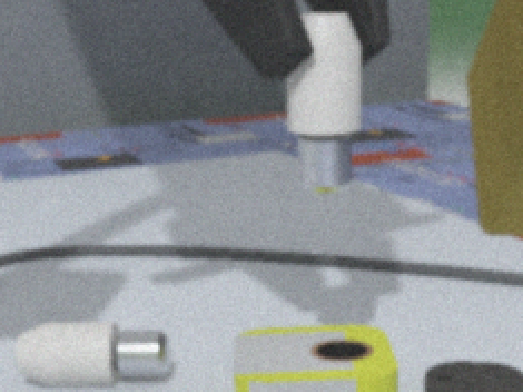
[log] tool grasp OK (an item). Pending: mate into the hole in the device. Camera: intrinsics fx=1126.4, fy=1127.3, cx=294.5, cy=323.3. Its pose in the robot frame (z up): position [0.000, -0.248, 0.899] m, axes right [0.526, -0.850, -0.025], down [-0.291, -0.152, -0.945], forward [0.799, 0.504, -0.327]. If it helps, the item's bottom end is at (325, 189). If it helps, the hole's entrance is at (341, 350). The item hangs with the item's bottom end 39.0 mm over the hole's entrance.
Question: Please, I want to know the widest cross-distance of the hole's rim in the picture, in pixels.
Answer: 52

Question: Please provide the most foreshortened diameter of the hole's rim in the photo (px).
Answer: 18

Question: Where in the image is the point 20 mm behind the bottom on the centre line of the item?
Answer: (324, 101)

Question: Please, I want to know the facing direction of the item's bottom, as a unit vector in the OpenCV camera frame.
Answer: [0.03, 0.94, 0.33]

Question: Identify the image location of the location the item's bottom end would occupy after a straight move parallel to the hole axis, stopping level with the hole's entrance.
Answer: (328, 347)

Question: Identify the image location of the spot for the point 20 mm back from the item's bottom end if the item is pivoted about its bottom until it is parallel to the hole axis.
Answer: (324, 101)

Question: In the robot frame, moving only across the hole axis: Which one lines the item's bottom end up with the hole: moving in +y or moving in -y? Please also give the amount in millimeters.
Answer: 4.0 mm -y

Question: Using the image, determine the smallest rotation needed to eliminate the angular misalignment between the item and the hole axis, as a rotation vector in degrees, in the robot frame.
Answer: [0, 0, 0]

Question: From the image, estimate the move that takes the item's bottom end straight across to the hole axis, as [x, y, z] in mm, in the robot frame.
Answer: [-0.4, -4.0, 0.0]

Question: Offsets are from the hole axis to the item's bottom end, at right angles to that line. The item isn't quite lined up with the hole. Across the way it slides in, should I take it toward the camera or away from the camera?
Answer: toward

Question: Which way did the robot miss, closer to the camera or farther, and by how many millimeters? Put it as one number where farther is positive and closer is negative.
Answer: +2.3 mm

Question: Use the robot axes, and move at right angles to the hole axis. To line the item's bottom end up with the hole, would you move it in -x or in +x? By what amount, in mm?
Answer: 0.4 mm -x

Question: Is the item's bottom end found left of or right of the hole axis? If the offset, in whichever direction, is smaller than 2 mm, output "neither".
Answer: left

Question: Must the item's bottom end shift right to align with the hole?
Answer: yes

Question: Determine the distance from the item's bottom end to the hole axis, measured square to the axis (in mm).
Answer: 4.0
